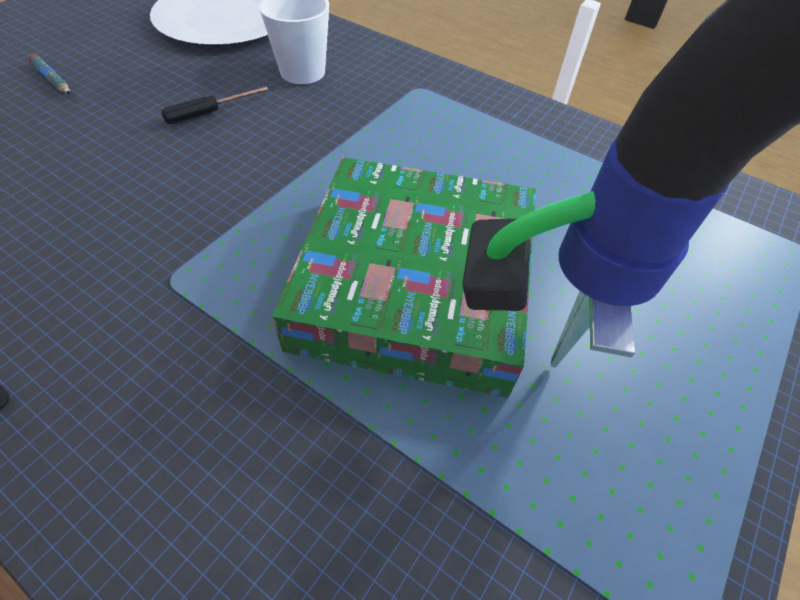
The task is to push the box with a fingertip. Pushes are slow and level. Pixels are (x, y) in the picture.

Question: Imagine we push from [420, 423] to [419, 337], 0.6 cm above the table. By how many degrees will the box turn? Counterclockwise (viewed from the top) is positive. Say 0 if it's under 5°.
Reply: 0
